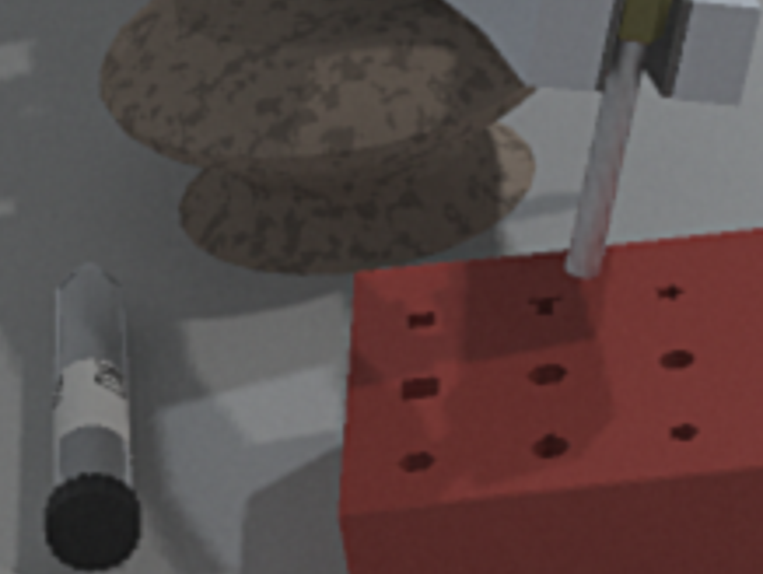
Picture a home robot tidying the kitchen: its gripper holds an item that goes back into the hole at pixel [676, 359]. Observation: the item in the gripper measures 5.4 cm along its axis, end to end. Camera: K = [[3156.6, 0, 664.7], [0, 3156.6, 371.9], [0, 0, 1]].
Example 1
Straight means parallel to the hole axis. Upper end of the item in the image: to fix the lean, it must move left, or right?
left

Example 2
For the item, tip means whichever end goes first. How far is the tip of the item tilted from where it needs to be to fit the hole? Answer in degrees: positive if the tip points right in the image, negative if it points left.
-18°

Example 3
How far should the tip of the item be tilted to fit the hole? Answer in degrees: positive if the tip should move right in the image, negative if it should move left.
+18°

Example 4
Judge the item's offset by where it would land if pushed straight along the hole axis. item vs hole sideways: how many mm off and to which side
12 mm, left

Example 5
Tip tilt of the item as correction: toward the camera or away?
As correction, the tip should be tilted 4° away from the camera.

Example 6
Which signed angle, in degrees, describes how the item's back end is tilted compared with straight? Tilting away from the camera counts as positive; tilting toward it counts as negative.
+4°

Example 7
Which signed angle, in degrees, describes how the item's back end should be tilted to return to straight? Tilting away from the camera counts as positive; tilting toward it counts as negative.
-4°

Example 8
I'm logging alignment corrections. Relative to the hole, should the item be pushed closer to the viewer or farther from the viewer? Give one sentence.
It should be pushed closer to the viewer.
